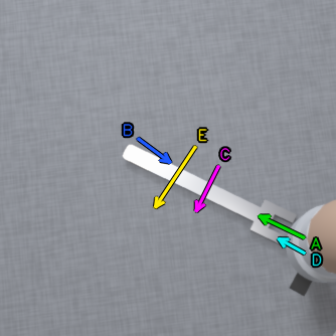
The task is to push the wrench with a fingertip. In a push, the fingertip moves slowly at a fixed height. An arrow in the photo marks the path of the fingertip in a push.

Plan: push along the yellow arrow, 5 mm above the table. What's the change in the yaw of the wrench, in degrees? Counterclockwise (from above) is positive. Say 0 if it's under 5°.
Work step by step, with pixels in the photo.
The push goes from (195, 147) to (155, 206).
In the photo, it goes mostly down.
The center of mass is at (214, 194).
The push's line passes left of the center of mass.
Pushing down, left of the center of mass, turns it counterclockwise.
Answer: 28
